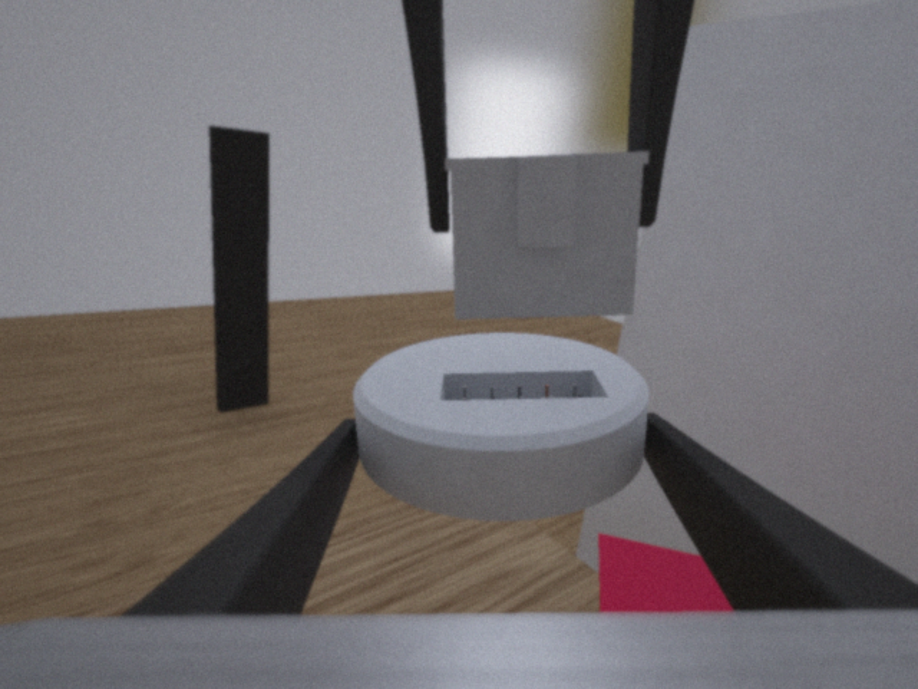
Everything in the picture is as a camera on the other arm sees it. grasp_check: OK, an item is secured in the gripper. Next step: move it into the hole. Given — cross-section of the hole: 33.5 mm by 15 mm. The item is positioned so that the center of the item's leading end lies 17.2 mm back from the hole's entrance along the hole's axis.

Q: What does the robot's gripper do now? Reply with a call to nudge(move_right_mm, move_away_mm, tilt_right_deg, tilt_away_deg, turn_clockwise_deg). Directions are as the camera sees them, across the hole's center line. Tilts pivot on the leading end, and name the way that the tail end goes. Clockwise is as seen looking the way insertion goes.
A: nudge(-3.6, 1.6, 0, 0, 0)
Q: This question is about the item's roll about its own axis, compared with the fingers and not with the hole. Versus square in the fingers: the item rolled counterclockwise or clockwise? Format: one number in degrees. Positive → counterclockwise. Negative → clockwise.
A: 0.0
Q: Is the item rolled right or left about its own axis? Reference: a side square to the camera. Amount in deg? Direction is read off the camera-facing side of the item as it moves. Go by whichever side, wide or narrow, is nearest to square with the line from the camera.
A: 6.8 degrees right
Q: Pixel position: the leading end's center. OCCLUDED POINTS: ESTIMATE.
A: (539, 308)
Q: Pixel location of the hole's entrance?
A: (520, 384)
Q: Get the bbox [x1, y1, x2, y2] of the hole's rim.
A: [439, 370, 608, 400]
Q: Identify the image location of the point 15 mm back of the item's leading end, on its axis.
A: (540, 231)
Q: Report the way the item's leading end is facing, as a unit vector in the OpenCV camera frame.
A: [0.03, 0.95, 0.31]
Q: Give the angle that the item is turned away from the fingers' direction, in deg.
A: 1.0
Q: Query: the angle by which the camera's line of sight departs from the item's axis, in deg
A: 75.6
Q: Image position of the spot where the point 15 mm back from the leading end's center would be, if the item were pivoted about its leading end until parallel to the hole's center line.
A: (540, 231)
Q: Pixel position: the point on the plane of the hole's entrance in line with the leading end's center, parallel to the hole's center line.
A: (537, 388)
